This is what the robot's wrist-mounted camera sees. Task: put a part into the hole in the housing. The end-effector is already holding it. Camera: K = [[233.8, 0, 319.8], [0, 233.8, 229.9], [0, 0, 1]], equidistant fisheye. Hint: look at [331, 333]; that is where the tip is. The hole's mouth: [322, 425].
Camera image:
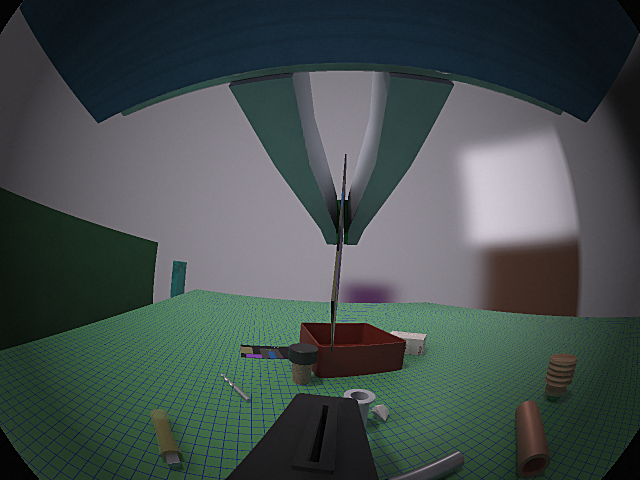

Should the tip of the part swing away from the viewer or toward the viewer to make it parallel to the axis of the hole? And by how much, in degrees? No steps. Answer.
20° away

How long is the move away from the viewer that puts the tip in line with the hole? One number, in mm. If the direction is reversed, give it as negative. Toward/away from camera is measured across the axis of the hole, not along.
-3

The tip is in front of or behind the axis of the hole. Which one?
Behind

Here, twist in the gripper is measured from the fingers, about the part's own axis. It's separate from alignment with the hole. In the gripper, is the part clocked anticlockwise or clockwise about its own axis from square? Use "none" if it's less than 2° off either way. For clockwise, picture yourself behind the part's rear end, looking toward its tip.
none

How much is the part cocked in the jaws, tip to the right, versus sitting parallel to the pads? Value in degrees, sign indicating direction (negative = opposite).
-3
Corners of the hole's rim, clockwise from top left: [323, 403], [328, 404], [318, 461], [309, 460]
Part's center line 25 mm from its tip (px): [337, 278]
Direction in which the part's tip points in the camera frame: [-0.12, 0.71, -0.69]

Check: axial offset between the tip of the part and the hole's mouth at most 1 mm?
No
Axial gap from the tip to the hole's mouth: 36 mm
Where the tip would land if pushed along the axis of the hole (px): [321, 422]
